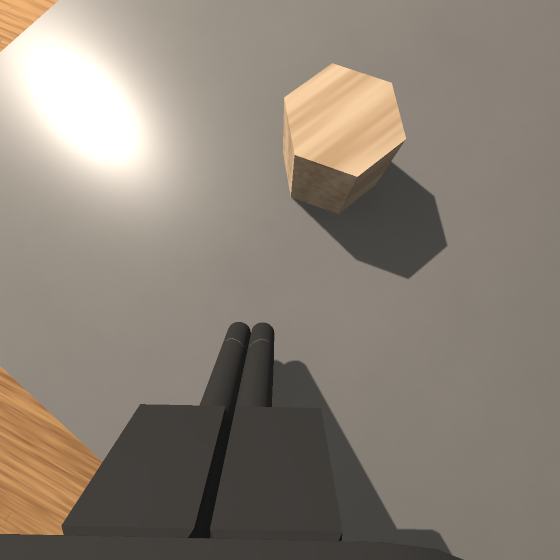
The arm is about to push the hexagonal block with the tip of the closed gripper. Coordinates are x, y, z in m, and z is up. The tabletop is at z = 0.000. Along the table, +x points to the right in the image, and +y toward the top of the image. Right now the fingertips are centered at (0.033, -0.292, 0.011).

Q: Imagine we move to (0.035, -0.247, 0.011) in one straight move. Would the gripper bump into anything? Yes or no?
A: No
